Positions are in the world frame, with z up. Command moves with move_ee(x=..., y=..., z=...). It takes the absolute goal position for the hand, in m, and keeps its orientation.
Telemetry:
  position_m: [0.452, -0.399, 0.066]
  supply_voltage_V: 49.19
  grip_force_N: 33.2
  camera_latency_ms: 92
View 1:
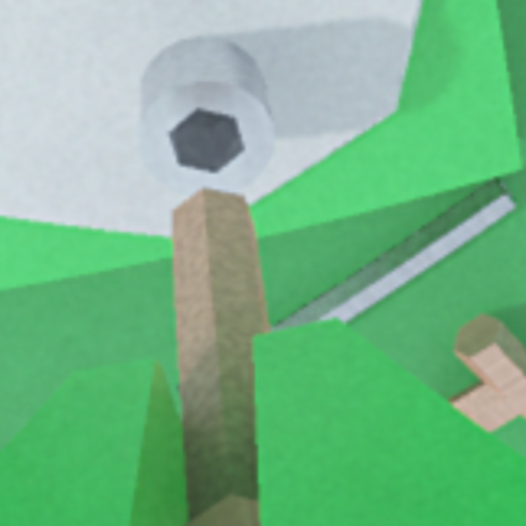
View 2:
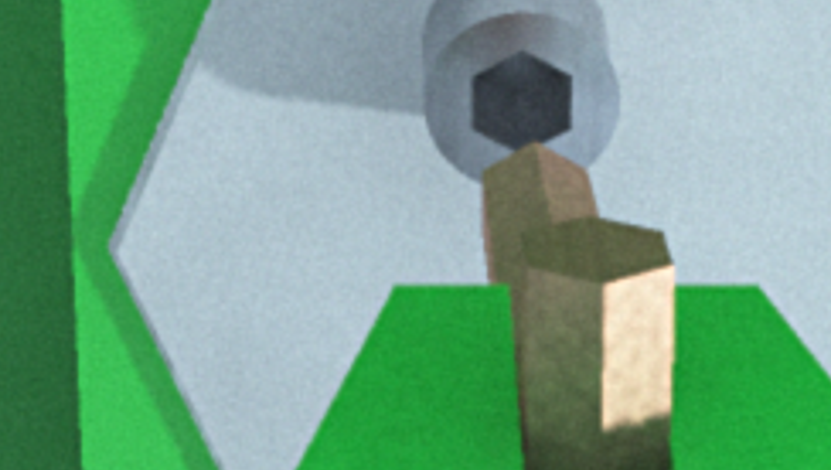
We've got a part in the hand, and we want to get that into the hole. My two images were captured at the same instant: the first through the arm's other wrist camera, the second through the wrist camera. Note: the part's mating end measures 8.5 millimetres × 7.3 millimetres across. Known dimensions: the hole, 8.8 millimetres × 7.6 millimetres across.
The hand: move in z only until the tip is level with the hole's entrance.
move_ee(x=0.452, y=-0.399, z=0.051)
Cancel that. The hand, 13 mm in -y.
move_ee(x=0.452, y=-0.412, z=0.066)
